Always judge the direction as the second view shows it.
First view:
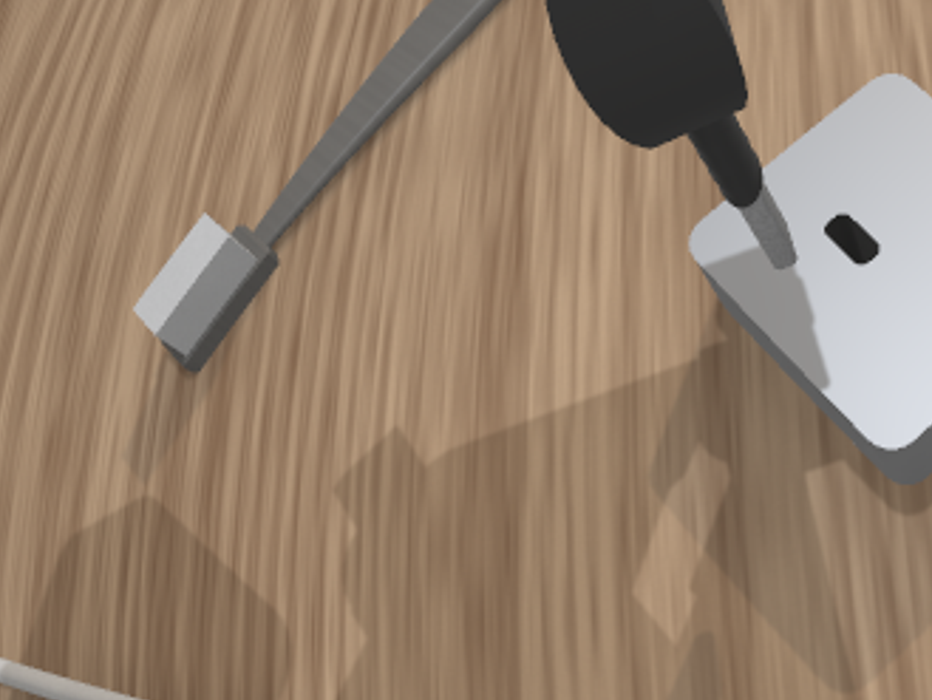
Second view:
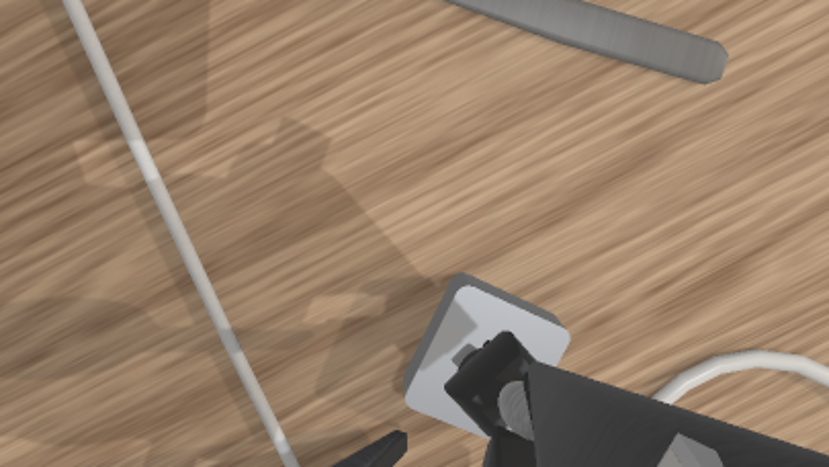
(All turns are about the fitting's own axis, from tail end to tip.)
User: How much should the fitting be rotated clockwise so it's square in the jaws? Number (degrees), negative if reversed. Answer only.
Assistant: -23.6
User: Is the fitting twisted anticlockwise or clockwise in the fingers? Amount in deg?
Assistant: Clockwise, 23.6 degrees
